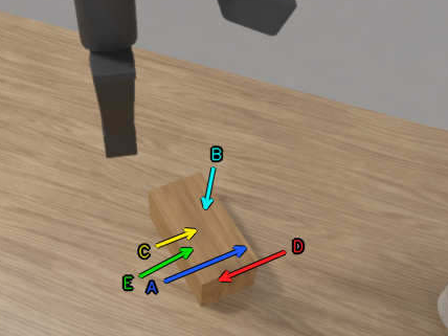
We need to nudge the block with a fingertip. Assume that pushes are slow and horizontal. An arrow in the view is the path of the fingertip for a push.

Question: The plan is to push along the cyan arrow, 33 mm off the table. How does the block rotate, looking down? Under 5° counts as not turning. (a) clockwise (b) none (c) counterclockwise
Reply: c
